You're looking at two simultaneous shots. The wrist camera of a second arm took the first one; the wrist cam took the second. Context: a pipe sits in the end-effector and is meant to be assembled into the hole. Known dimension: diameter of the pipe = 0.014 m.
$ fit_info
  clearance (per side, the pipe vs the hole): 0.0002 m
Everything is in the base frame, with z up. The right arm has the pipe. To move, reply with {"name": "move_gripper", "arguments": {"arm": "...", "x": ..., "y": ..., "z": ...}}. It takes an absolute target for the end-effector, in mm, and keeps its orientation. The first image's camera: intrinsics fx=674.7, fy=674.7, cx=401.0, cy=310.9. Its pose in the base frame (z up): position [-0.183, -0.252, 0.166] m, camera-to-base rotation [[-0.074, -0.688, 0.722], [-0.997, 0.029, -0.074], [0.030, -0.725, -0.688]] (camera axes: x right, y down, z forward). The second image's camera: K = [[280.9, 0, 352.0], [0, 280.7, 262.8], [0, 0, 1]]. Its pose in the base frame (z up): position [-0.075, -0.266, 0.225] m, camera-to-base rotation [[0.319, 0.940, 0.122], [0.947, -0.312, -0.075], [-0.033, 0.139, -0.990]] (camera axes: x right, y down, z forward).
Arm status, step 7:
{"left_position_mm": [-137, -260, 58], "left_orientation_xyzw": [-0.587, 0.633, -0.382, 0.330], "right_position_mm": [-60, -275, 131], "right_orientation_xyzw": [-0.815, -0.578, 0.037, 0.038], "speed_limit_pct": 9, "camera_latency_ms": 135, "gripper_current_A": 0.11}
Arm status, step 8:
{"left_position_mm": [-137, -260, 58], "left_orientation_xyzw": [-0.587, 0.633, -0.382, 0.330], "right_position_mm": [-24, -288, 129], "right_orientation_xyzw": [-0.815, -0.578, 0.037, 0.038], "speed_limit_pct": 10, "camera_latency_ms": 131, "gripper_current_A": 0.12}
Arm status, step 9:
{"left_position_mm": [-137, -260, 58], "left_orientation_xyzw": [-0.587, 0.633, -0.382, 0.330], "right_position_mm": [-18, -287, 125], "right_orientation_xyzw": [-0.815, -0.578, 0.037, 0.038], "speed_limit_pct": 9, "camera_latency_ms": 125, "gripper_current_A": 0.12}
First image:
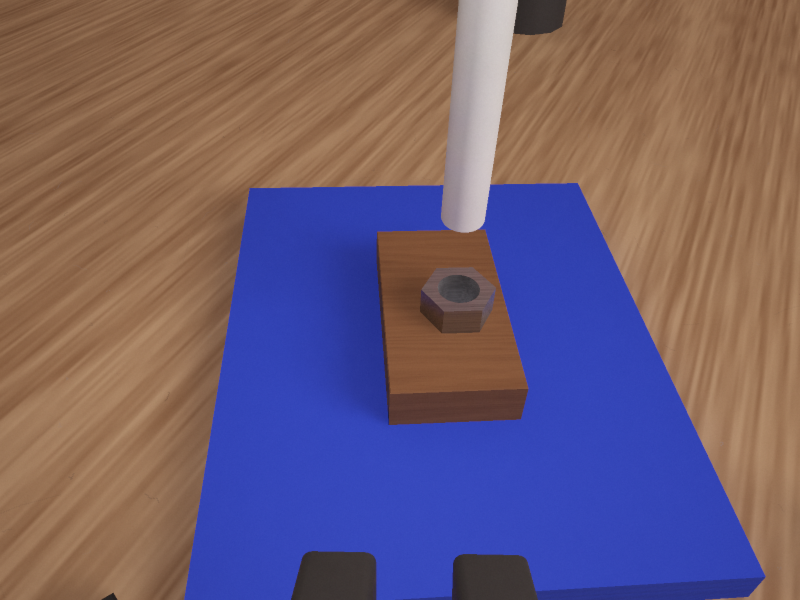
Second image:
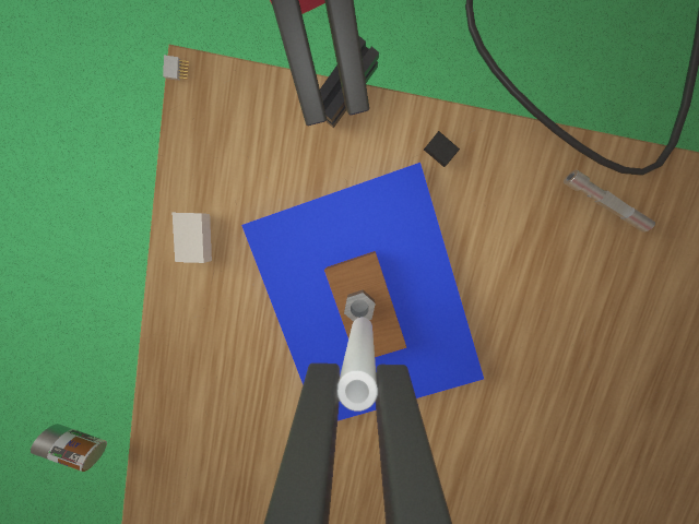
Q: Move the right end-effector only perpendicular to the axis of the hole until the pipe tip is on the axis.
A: {"name": "move_gripper", "arguments": {"arm": "right", "x": -24, "y": -287, "z": 125}}

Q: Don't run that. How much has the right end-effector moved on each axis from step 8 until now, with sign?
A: [6, 1, -4]

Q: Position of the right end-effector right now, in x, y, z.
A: [-18, -287, 125]
